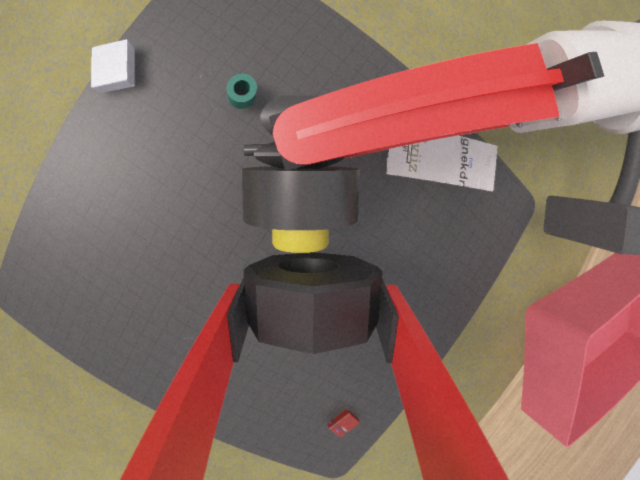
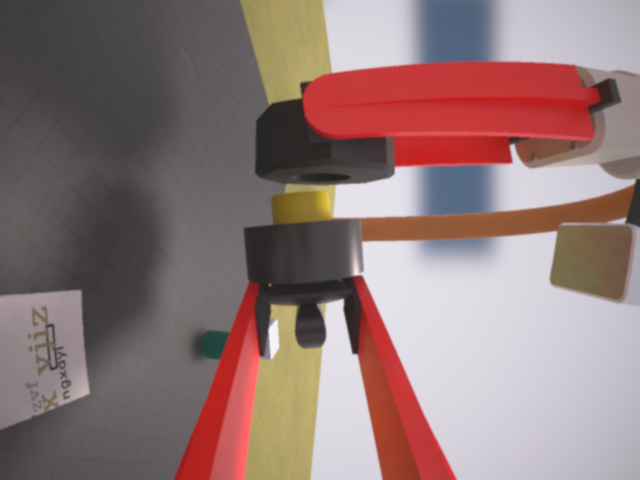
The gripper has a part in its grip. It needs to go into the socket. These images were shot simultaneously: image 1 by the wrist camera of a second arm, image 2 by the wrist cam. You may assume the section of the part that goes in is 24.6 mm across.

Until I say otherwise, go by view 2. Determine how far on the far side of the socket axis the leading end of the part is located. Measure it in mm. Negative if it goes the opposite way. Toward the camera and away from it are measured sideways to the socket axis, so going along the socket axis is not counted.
+3.3
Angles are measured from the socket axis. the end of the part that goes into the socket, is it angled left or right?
left
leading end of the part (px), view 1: (300, 245)
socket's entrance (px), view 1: (308, 264)
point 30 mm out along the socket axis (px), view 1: (308, 192)
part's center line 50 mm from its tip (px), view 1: (301, 129)
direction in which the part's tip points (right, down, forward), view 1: [-0.01, 0.97, 0.25]
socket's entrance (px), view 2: (320, 178)
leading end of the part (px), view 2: (299, 194)
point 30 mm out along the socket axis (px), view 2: (321, 250)
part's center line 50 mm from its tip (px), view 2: (308, 310)
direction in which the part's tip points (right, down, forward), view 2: [-0.08, -1.00, -0.04]
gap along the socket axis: 6.6 mm
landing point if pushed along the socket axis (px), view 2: (299, 179)
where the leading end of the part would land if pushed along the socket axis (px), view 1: (300, 259)
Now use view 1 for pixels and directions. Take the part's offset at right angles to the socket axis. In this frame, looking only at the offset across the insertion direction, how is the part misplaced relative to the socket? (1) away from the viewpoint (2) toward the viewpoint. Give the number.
1
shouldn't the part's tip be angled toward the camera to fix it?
yes
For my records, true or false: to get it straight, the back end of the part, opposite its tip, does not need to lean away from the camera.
False
